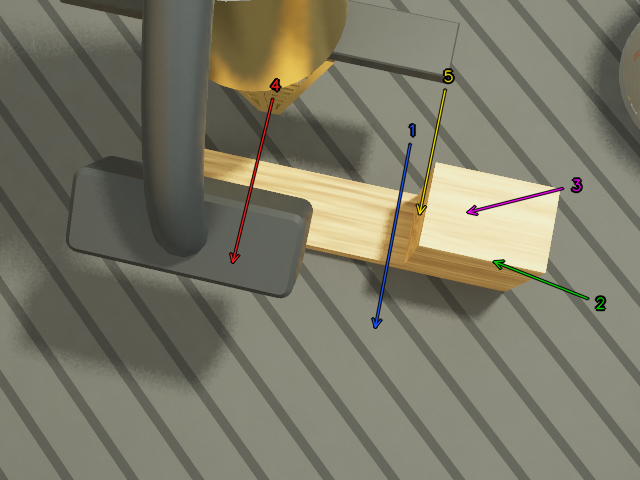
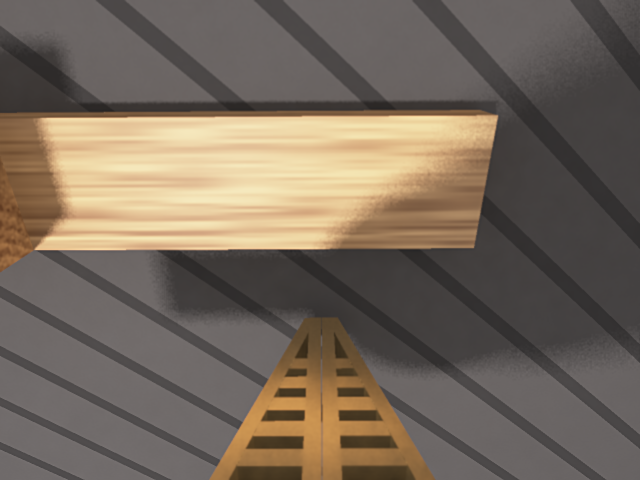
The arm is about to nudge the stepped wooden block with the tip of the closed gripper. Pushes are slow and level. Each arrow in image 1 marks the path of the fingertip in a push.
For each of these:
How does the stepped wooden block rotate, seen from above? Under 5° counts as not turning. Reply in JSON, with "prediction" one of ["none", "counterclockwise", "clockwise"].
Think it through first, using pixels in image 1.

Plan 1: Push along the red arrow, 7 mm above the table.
Center of mass: (418, 224)
Path: (272, 99) to (232, 262)
Looking along the push, its line passes 68 mm right of the center of mass.
Pushing on the right turns it counterclockwise.
Answer: {"prediction": "counterclockwise"}
